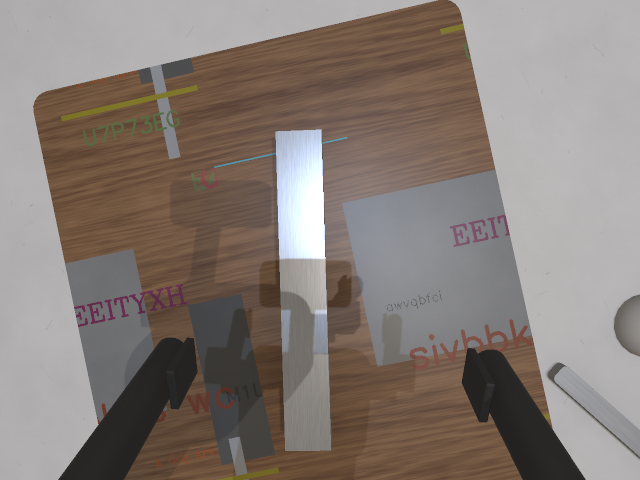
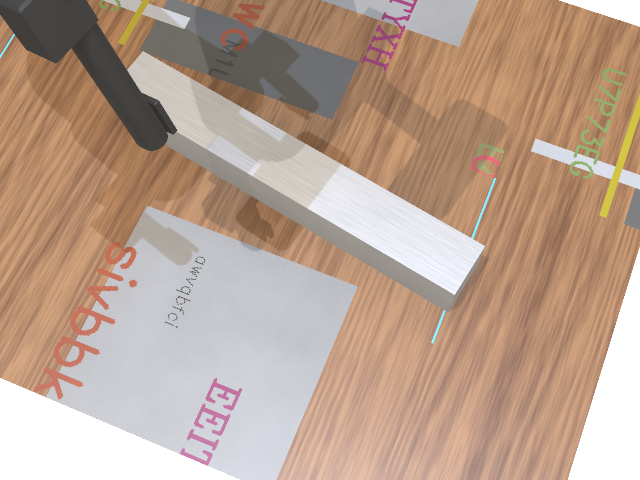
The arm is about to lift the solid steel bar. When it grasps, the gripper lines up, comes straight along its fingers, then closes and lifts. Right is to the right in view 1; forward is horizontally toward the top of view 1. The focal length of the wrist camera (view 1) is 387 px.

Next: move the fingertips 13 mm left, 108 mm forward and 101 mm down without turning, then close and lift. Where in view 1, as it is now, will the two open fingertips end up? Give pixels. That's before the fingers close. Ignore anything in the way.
(235, 121) and (382, 124)

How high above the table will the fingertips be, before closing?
49 mm

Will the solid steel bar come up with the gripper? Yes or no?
No
